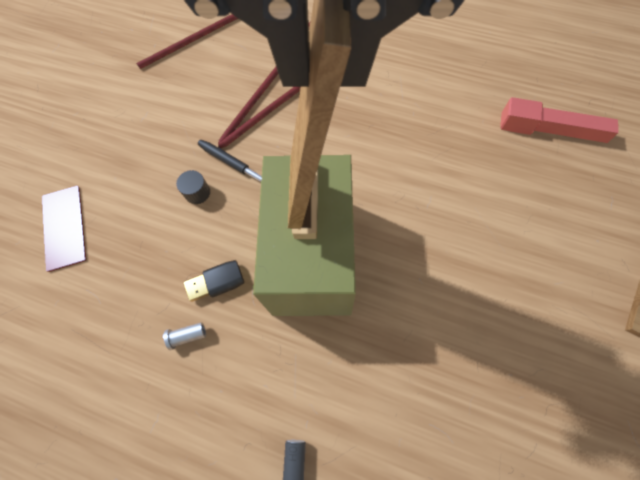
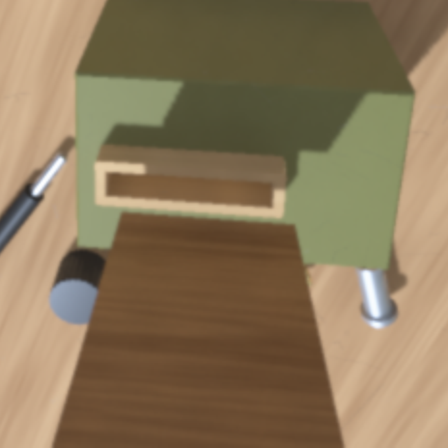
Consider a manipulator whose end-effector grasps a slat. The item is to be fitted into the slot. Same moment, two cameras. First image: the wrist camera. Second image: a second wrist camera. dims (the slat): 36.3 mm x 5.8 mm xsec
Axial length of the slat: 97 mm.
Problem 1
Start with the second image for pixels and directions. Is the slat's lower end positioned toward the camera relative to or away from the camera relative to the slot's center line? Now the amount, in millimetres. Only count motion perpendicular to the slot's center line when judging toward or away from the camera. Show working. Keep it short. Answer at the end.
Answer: The second image: tip at [206, 230], slot at [189, 189]
The first image: tip at [295, 192], slot at [305, 193]
Let g be the gap along the axis, d the offset away from the second image's camera, and s the offset to the right in the second image
s ≈ 4.3 mm
In the second image it looks 7.8 mm out along the axis: 0.57 g + 0.82 d - 0.02 s = 7.8
In the first image it looks -4.3 mm across the axis (right is positive): -0.99 d - 0.17 s = -4.3
Solving: g = 8.6 mm, d = 3.6 mm
So: away, 3.6 mm

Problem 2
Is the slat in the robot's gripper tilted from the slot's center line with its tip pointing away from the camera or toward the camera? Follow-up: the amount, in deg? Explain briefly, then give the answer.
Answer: If it were straight, the slat would be seen about 38° from end-on
It's seen about 26° from end-on
Its tail end leans 38 - 26 = 12° toward the camera, so its tip points away from the camera
So: away, 12°

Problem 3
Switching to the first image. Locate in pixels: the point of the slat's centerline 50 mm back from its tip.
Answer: [309, 121]

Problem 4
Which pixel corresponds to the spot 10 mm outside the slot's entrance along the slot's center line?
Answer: [303, 182]

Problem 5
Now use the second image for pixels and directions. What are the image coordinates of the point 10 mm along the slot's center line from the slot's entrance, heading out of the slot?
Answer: [186, 218]

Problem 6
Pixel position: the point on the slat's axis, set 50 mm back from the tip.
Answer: [201, 395]

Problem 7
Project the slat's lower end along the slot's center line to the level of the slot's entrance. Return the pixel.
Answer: [207, 205]

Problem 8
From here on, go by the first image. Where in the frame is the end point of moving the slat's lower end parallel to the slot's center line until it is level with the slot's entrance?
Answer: [297, 201]
